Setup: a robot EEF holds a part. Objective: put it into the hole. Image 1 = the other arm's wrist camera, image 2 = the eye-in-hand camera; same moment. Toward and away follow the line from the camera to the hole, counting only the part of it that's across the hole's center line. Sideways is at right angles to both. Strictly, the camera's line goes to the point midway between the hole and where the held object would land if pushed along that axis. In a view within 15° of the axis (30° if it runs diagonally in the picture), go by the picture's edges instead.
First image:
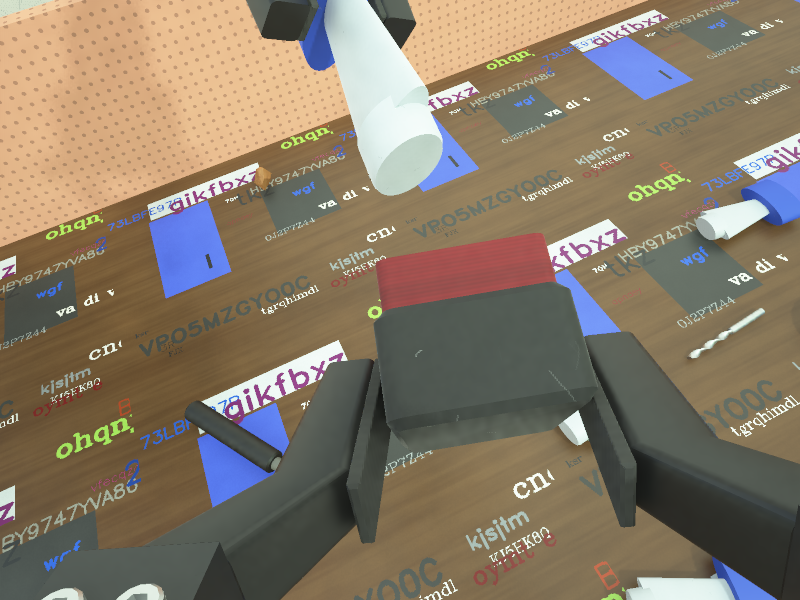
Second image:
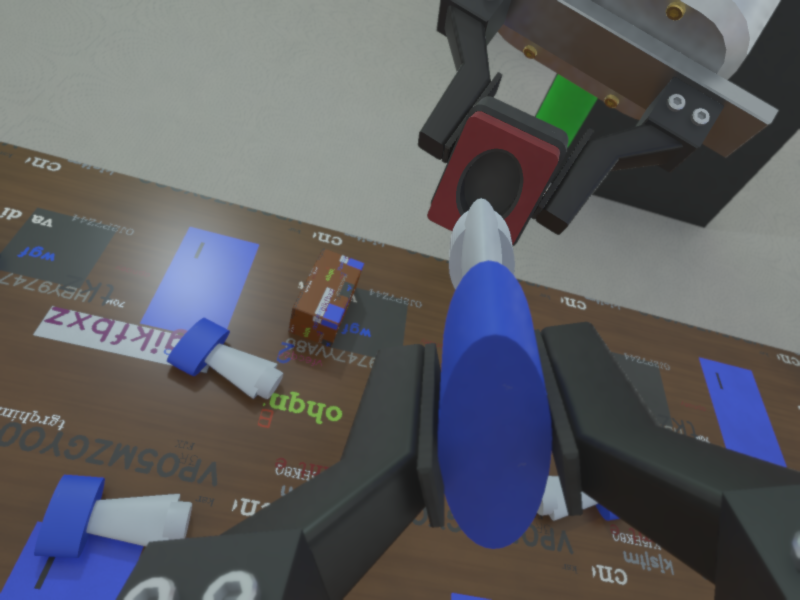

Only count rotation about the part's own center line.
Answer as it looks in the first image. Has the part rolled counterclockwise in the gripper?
yes
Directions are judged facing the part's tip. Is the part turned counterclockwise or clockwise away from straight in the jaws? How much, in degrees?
7° counterclockwise
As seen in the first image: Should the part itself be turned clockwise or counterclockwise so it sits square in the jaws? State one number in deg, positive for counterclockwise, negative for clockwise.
-7
